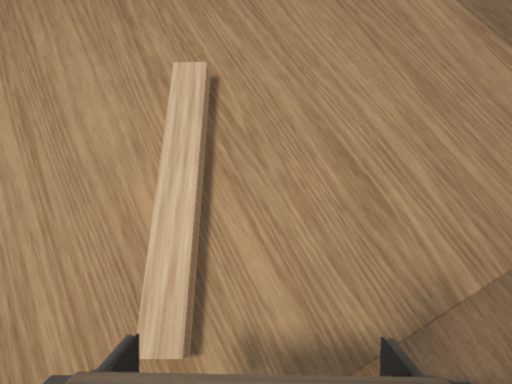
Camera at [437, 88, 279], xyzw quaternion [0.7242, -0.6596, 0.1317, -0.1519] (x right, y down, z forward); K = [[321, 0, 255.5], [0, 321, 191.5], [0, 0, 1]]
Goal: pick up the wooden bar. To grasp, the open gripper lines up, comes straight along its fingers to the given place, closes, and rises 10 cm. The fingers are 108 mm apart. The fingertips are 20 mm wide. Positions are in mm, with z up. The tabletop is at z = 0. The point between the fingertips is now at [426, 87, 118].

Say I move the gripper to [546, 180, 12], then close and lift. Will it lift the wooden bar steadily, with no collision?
Yes

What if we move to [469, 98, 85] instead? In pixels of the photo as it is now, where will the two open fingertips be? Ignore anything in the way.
[157, 268] and [338, 270]

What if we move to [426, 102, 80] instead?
[137, 347] and [330, 350]
